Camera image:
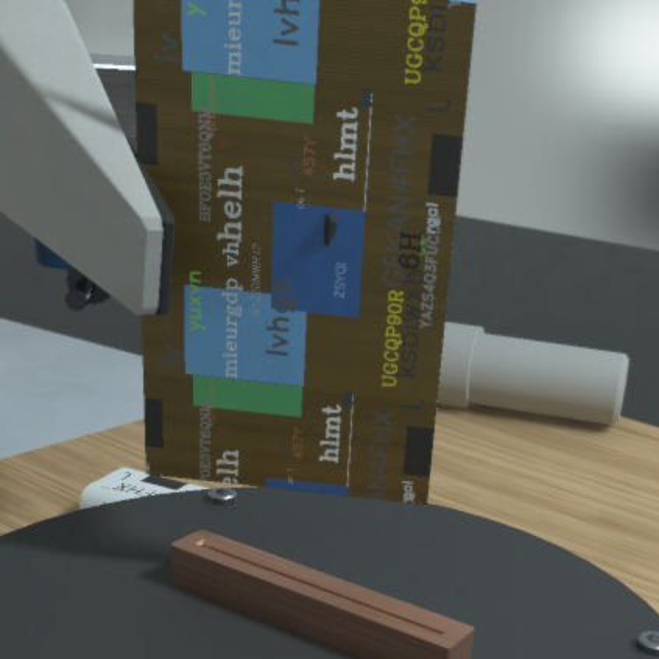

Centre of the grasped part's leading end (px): [286, 489]
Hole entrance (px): [315, 584]
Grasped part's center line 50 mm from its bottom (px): [296, 220]
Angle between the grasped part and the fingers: 73°
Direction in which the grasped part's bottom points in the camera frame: [-0.09, 0.89, 0.45]

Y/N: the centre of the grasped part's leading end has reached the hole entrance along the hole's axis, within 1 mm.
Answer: No
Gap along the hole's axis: 11.8 mm
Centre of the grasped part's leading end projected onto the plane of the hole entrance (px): [285, 544]

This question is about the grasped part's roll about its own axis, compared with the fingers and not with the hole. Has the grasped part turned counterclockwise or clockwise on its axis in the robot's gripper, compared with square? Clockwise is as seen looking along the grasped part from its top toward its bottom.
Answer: Clockwise

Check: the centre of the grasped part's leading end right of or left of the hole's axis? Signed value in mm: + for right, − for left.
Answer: -5.8

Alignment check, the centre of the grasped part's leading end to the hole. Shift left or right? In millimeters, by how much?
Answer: Right, 5.8 mm

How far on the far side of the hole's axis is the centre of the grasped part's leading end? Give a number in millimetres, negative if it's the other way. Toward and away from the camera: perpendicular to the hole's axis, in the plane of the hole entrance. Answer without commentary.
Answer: +16.2

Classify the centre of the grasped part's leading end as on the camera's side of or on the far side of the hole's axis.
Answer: Far side

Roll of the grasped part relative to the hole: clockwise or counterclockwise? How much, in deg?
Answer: Counterclockwise, 27°

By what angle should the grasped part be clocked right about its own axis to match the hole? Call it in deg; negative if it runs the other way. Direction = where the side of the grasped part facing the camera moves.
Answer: -27
